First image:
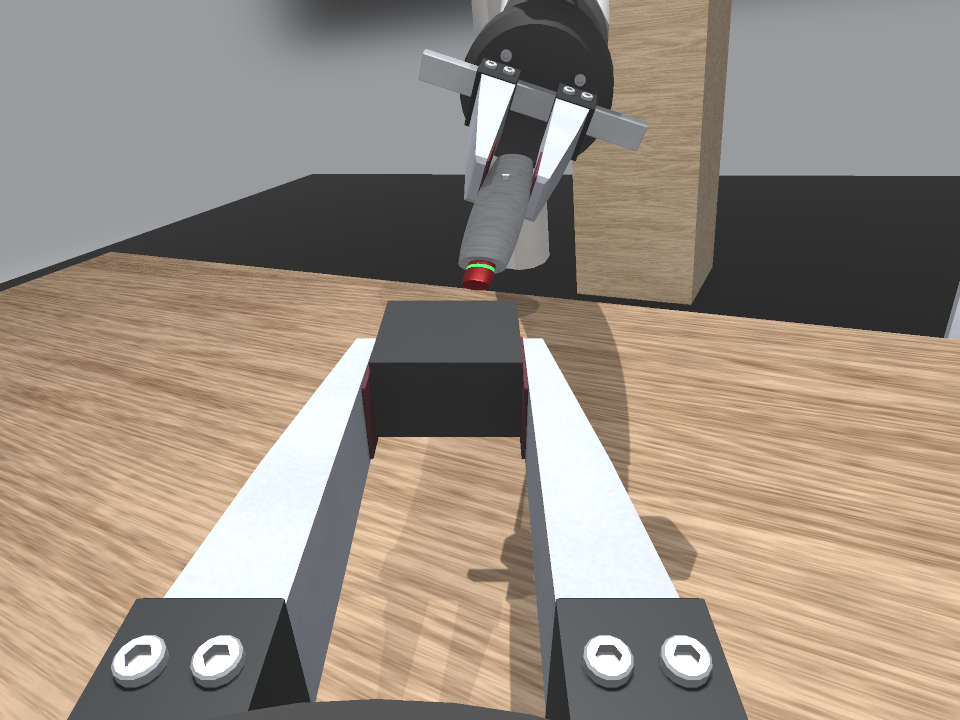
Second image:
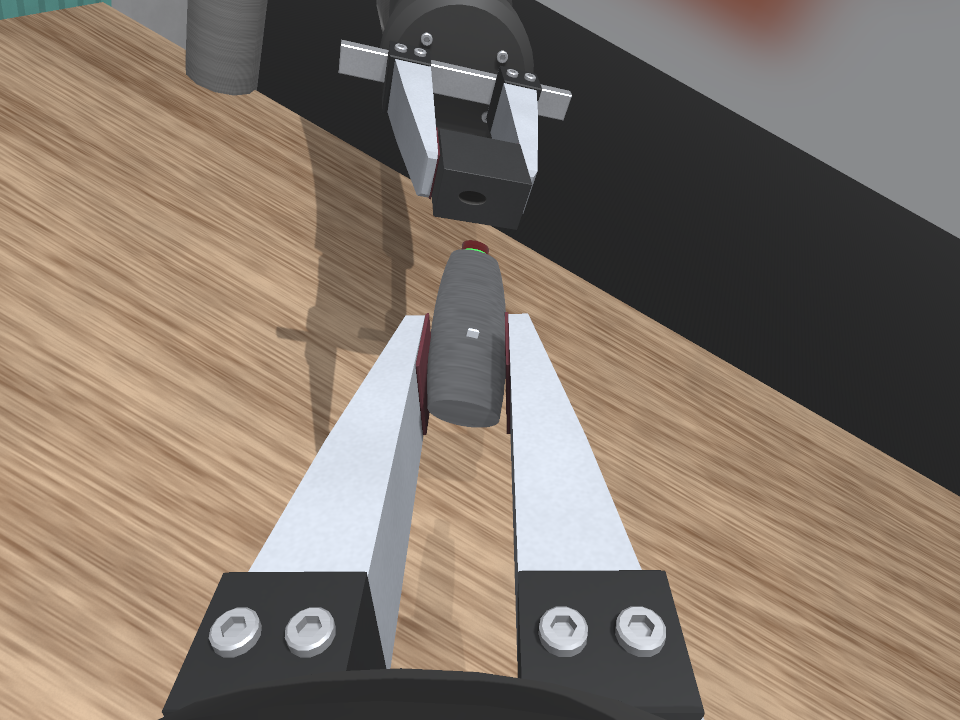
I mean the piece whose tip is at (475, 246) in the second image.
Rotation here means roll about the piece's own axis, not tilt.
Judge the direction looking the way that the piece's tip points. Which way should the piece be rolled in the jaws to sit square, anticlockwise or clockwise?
anticlockwise
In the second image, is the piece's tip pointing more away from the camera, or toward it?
away
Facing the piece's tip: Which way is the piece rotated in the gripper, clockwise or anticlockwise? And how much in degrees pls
15.3° anticlockwise
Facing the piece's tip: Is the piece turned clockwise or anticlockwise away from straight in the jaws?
anticlockwise
